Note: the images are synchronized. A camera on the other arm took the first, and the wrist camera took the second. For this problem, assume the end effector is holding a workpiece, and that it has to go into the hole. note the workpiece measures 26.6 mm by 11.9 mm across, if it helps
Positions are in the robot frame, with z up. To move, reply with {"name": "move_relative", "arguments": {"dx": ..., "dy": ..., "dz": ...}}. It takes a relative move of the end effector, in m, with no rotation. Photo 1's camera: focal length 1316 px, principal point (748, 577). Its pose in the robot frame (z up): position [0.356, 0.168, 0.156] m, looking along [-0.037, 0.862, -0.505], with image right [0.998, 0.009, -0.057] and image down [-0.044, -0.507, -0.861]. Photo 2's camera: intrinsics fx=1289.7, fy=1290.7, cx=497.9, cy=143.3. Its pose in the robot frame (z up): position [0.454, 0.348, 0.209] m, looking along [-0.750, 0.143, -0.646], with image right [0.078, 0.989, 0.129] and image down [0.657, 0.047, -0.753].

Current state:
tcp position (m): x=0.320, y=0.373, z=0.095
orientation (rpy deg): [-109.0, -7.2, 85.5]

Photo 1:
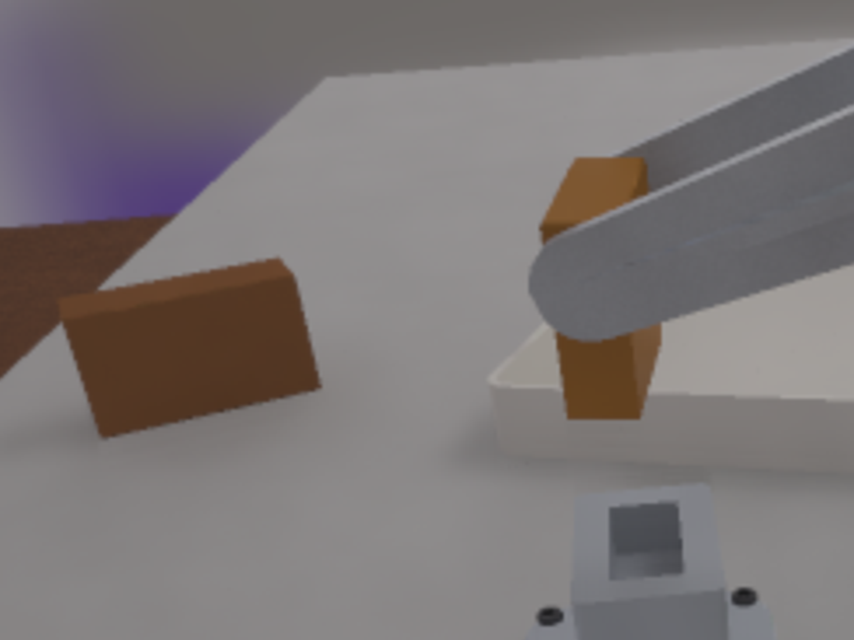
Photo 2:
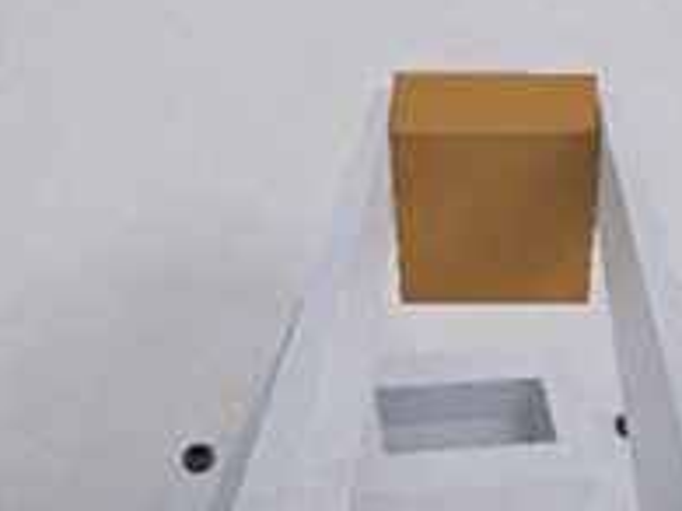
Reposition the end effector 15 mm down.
{"name": "move_relative", "arguments": {"dx": 0.000, "dy": 0.000, "dz": -0.015}}

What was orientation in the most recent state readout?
[-109.0, -7.2, 85.5]

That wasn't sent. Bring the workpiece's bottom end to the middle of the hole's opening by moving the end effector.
{"name": "move_relative", "arguments": {"dx": 0.002, "dy": -0.001, "dz": -0.030}}
